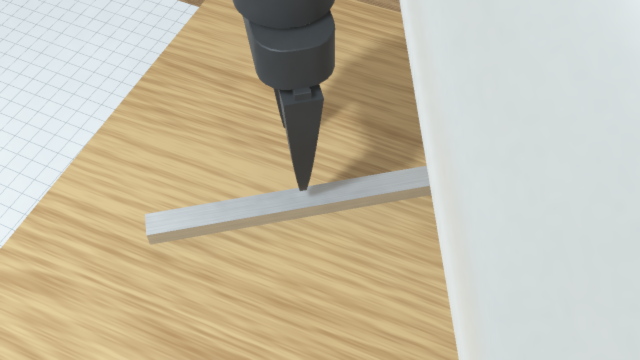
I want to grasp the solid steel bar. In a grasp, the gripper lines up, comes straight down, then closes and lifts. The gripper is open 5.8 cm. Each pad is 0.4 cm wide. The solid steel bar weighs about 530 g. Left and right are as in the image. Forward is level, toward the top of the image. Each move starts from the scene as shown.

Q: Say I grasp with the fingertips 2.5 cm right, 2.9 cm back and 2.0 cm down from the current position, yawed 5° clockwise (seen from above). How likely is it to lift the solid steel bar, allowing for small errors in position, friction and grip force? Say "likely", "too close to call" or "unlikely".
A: likely

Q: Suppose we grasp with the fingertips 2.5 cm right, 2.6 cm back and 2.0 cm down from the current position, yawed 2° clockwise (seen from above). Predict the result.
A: It's held firmly, and lifts cleanly.

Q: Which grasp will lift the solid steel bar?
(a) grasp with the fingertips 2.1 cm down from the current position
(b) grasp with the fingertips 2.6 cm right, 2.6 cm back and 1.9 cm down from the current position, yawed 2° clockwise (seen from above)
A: (b)

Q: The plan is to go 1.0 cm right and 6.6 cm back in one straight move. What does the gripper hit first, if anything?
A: Nothing

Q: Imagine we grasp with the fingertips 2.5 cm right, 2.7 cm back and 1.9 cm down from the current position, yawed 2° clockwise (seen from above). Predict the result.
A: It's held firmly, and lifts cleanly.

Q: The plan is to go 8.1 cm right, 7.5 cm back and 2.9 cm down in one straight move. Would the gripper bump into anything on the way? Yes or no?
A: Yes

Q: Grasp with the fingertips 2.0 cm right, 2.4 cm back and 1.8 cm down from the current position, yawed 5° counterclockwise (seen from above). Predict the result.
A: It's held firmly, and lifts cleanly.

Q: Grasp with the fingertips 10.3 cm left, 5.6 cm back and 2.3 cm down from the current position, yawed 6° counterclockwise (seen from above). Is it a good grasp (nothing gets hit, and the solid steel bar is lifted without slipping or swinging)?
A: No
